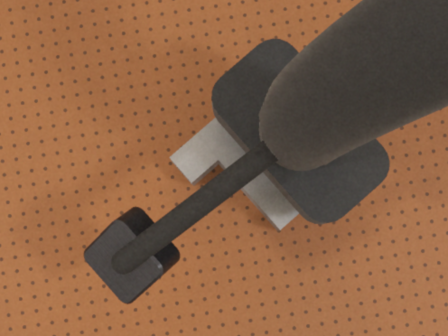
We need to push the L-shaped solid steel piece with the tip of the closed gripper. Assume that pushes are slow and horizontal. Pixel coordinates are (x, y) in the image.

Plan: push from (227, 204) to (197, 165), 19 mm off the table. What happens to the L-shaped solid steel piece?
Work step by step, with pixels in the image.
In the image, it goes mostly up.
The center of mass is at (237, 170).
The push's line passes left of the center of mass.
Pushing up, left of the center of mass, turns it clockwise.
Answer: It slides, and turns clockwise by about 10° (seen from above).
